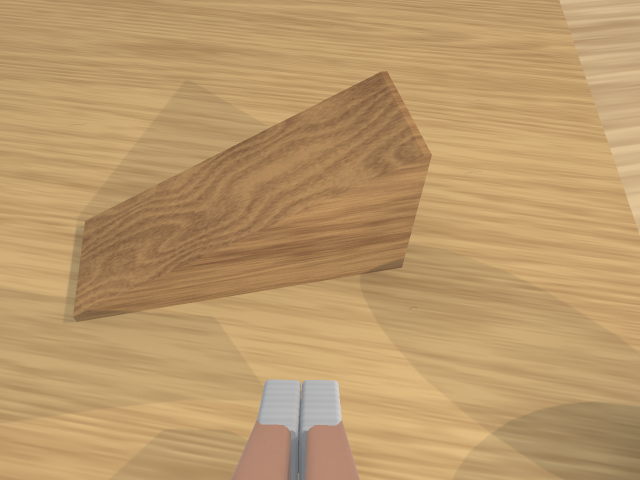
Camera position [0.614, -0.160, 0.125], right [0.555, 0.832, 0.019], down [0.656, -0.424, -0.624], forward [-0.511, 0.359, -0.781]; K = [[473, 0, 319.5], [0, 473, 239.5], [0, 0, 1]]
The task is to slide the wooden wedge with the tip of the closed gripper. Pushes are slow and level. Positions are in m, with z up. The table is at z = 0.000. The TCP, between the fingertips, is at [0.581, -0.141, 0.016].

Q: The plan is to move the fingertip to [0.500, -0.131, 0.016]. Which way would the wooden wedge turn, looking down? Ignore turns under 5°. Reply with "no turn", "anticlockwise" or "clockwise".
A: clockwise

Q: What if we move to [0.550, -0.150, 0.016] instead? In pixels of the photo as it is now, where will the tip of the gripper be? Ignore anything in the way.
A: [206, 326]

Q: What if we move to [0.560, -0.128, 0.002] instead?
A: [301, 337]
